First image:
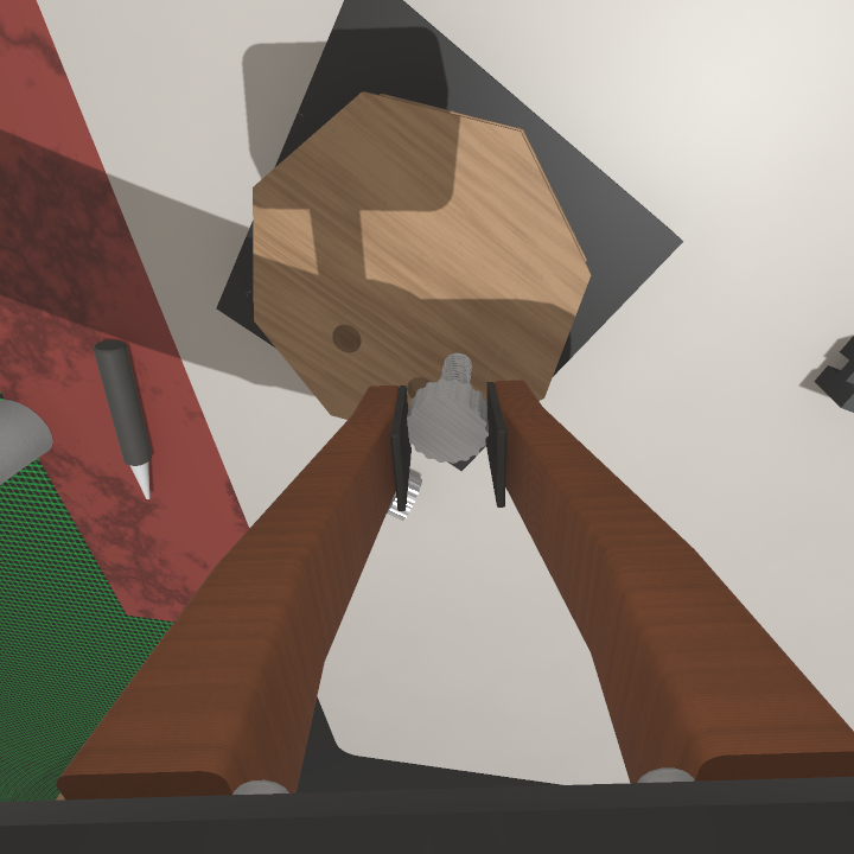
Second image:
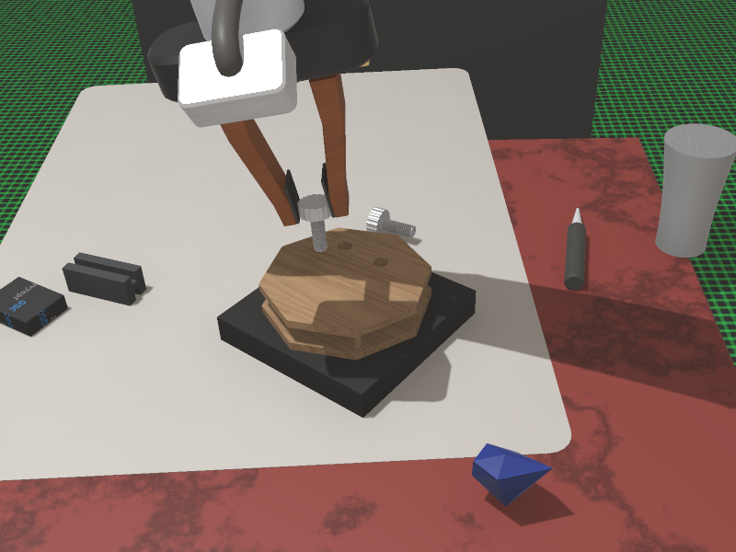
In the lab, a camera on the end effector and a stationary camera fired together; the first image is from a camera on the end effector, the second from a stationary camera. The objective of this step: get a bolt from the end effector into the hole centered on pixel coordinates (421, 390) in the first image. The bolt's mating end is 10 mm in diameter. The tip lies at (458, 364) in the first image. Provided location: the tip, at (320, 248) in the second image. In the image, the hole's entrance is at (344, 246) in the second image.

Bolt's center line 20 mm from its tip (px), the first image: (452, 398)
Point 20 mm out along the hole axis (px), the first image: (409, 417)
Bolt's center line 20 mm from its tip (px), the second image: (317, 223)
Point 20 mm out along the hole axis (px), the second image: (343, 223)
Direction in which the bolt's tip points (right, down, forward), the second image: [0.08, 0.86, 0.51]
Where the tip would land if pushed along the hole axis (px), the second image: (321, 259)
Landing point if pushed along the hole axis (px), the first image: (461, 354)
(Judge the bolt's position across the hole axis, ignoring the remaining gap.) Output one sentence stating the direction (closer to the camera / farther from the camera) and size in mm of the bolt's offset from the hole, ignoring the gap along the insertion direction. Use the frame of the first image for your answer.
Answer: The bolt is 20.0 mm closer to the camera.
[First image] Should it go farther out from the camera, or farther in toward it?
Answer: Farther out from the camera, 20.0 mm.
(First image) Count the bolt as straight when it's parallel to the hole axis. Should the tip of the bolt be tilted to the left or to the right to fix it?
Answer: The tip should be tilted to the right.
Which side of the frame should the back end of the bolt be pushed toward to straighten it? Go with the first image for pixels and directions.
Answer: Left
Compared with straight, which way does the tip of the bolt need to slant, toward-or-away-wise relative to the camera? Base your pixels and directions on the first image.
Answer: Away from the camera
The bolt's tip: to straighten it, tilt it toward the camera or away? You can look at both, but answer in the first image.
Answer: Away, by 5°.
